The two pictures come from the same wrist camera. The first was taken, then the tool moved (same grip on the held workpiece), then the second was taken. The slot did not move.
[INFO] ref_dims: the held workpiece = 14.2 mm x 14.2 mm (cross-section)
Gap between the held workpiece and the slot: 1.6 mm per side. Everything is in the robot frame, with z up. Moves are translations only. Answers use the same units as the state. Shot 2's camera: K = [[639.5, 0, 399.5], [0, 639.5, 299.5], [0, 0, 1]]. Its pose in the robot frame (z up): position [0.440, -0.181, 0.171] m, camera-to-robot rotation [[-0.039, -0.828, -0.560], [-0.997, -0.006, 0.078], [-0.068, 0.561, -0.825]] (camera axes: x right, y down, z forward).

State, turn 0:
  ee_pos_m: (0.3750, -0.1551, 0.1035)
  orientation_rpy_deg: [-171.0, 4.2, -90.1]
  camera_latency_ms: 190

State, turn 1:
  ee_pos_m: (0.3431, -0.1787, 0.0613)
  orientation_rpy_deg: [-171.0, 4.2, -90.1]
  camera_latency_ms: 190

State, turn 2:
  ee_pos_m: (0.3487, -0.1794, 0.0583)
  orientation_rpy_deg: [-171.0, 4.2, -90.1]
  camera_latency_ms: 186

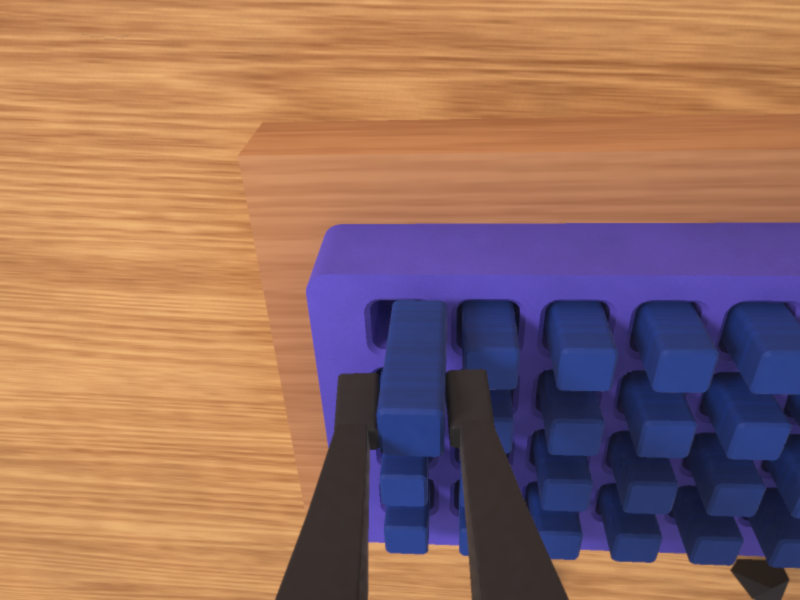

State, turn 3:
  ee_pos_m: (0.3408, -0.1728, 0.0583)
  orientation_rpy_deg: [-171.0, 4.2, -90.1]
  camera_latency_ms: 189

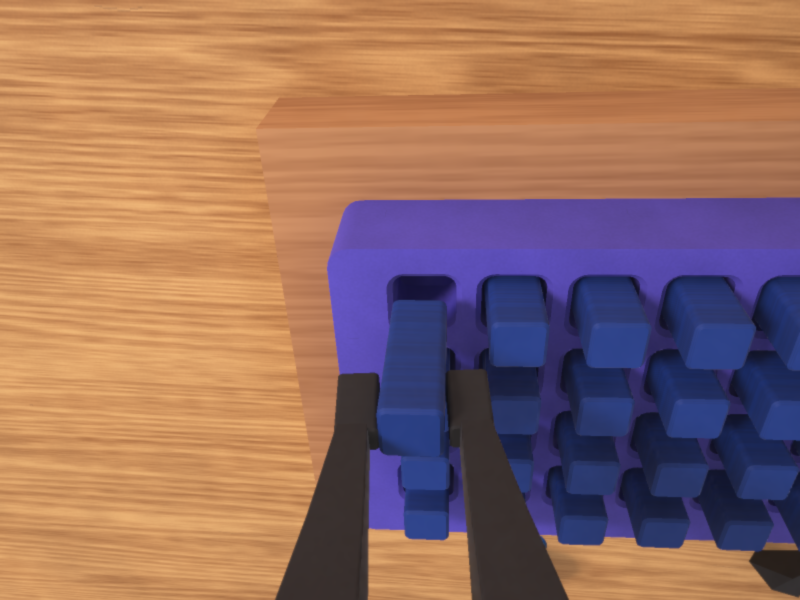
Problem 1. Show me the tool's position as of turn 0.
(0.3750, -0.1551, 0.1035)
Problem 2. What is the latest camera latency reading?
189 ms
